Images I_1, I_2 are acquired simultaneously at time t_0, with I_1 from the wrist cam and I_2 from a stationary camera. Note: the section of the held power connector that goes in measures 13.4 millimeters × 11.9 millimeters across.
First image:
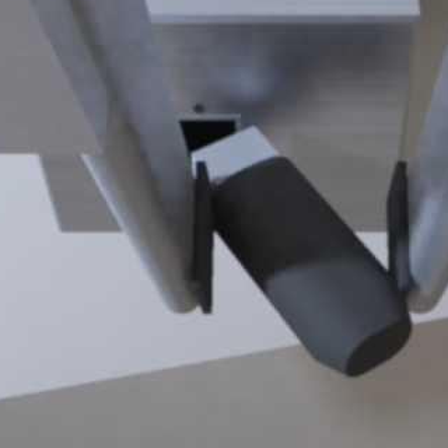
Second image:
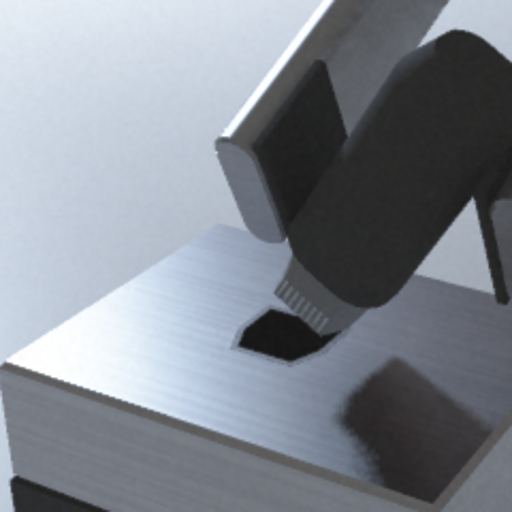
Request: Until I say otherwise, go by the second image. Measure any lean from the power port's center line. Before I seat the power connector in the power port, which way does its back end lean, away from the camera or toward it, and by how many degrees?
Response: Toward the camera, by 22 degrees.
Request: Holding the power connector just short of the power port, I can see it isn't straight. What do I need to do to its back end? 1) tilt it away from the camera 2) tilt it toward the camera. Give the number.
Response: 1
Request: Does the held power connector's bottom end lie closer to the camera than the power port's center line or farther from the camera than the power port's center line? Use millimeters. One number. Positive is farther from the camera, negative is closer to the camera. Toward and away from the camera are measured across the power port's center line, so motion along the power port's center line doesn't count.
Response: -1.0
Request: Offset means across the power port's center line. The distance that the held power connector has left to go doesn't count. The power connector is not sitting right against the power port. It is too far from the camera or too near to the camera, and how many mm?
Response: Too near to the camera, by 1.0 mm.
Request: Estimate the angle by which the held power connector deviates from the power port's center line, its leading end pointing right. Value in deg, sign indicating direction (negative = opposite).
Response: -25
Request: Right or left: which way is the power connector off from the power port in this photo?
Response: It's off to the right.
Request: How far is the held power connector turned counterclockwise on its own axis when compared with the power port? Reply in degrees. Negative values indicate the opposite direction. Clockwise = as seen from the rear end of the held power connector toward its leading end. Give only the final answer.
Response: 0
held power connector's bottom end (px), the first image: [224, 161]
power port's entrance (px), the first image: [202, 143]
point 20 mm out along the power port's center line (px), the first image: [195, 218]
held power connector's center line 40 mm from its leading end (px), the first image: [345, 308]
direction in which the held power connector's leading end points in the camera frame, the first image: [-0.55, -0.68, 0.49]
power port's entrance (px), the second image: [285, 336]
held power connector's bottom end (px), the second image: [317, 296]
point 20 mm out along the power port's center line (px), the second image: [281, 218]
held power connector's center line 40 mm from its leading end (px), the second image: [445, 118]
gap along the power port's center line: 7.2 mm
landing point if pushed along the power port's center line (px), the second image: [319, 338]
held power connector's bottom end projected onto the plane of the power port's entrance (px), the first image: [225, 135]
